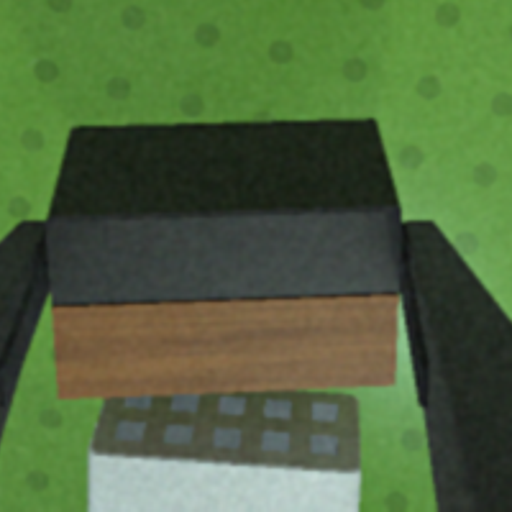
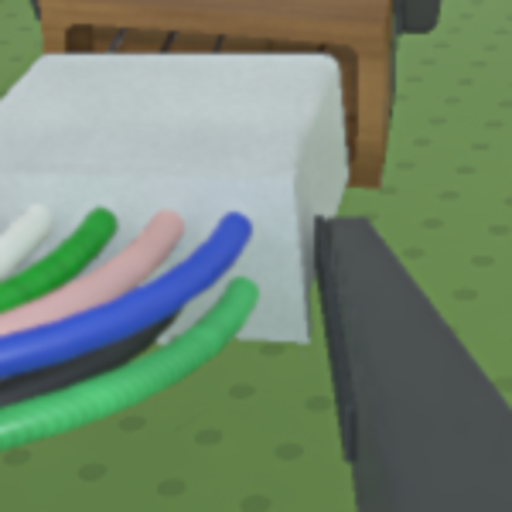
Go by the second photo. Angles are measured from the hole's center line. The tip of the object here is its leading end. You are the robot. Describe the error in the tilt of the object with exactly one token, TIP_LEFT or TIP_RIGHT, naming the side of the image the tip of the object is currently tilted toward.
TIP_RIGHT
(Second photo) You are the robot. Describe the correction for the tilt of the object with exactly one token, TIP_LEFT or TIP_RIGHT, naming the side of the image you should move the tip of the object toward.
TIP_LEFT
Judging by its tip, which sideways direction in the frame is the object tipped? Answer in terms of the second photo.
Right
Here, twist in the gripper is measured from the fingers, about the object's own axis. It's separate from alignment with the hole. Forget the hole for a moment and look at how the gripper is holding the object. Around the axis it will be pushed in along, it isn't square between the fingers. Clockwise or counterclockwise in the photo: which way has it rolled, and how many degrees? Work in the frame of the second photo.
counterclockwise, 5 degrees
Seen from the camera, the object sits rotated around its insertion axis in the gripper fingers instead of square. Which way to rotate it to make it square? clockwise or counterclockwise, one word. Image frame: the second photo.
clockwise
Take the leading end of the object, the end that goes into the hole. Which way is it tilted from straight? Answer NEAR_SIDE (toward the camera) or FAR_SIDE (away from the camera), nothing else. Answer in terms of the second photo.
FAR_SIDE
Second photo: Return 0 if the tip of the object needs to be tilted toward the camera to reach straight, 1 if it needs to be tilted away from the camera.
0
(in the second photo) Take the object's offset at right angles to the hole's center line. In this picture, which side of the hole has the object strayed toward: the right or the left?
It has strayed toward the left.
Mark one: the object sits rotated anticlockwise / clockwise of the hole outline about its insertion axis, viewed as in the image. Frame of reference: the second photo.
anticlockwise
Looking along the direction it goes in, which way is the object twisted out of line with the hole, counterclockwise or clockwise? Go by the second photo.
It's twisted 6° counterclockwise out of line.
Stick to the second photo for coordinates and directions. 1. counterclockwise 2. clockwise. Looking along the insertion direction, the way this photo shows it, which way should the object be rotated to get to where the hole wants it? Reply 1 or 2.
2
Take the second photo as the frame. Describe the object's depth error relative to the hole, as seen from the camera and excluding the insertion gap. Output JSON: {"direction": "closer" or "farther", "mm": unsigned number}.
{"direction": "closer", "mm": 2.9}
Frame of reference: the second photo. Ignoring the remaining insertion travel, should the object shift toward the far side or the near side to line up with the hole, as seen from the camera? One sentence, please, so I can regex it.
It should shift toward the far side.
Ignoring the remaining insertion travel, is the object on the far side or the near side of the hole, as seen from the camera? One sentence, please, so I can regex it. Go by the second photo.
It is on the near side.
